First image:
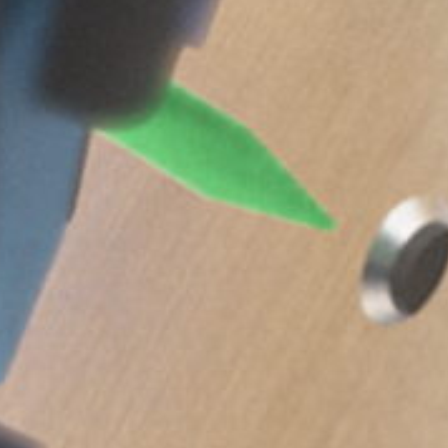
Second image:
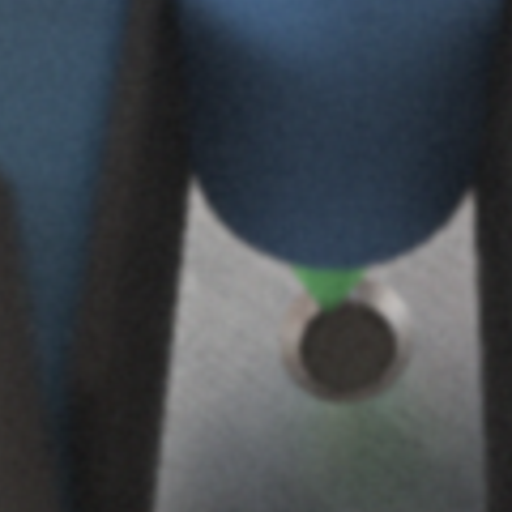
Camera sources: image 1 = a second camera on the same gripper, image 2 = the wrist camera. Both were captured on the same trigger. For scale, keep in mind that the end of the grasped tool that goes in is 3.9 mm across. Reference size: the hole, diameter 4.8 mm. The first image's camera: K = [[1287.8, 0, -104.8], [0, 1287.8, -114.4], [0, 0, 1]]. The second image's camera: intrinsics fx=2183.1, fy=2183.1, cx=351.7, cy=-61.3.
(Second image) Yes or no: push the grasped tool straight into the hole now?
No. Tilt the grasped tool's rear end 6° to the left, pivoting on its tip. Shift the grasped tool 1 mm to the right. Then push it straight in.
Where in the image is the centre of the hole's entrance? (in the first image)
[405, 258]
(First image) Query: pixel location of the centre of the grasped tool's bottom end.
[331, 226]
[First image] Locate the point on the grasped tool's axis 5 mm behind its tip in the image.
[240, 170]
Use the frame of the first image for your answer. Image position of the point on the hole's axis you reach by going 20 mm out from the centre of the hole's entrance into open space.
[42, 63]
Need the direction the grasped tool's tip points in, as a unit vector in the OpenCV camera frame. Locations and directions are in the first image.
[0.85, 0.52, 0.00]
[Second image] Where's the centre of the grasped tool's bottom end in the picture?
[327, 308]
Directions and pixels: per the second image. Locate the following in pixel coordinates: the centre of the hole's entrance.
[346, 338]
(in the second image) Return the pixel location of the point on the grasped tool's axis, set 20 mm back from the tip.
[335, 87]
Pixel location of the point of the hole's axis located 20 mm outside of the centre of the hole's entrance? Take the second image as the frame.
[311, 146]
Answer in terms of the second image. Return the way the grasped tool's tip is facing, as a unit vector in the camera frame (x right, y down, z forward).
[-0.02, 0.58, 0.82]
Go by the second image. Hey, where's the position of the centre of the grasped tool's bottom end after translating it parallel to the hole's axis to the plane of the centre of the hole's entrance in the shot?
[334, 344]
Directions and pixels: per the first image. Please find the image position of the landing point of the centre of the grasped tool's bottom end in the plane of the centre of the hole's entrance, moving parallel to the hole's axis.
[408, 267]
